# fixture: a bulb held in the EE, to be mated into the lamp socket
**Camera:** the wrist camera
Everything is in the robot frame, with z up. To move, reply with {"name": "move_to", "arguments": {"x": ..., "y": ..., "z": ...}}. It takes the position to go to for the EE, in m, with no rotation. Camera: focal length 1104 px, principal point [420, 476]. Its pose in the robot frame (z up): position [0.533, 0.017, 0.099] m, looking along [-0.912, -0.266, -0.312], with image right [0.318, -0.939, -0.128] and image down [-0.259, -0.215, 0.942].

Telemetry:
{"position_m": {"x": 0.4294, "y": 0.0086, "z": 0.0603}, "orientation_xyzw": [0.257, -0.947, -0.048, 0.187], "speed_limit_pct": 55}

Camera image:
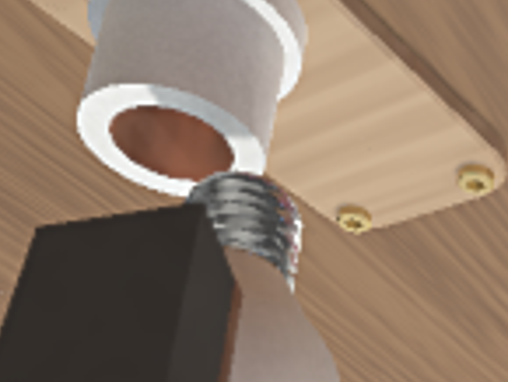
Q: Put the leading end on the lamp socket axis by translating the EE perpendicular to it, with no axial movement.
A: {"name": "move_to", "arguments": {"x": 0.4232, "y": 0.0181, "z": 0.0603}}
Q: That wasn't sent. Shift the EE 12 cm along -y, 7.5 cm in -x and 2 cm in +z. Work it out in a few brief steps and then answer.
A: Now at {"x": 0.4294, "y": 0.0086, "z": 0.0603}
Move by {"x": -0.0750, "y": -0.1200, "z": 0.0200}
x: 0.4294 - 0.0750 = 0.3544
y: 0.0086 - 0.1200 = -0.1114
z: 0.0603 + 0.0200 = 0.0803
Final answer: {"name": "move_to", "arguments": {"x": 0.3544, "y": -0.1114, "z": 0.0803}}
